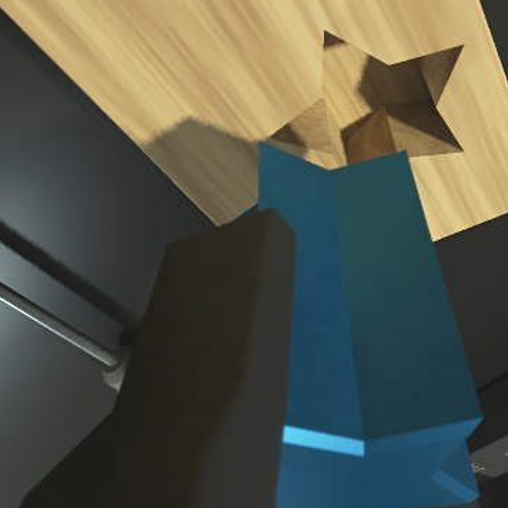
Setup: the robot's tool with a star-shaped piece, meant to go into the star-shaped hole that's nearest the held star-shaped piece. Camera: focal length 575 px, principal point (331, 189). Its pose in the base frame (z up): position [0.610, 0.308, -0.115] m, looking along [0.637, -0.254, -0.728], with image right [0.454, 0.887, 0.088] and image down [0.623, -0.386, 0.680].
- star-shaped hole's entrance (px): (375, 118)
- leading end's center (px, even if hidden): (319, 212)
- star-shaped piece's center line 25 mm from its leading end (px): (329, 315)
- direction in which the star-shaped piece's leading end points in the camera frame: [-0.09, -0.68, 0.73]
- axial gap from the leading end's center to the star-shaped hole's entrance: 21.2 mm
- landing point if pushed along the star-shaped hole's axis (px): (312, 147)
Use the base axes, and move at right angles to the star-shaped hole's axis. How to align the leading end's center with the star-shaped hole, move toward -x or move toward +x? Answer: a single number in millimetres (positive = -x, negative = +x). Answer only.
0.1
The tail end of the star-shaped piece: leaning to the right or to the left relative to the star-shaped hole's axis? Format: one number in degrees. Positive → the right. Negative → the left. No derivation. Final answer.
0.0
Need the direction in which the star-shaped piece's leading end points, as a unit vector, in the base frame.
[0.00, 0.00, -1.00]
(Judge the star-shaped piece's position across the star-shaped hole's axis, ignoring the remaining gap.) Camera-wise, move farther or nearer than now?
Nearer
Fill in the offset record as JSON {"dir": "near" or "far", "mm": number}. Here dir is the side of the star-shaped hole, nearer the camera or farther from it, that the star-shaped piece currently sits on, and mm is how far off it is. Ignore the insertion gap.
{"dir": "far", "mm": 5.2}
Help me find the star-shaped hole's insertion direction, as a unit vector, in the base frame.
[0.00, 0.00, -1.00]
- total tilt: 0.0°
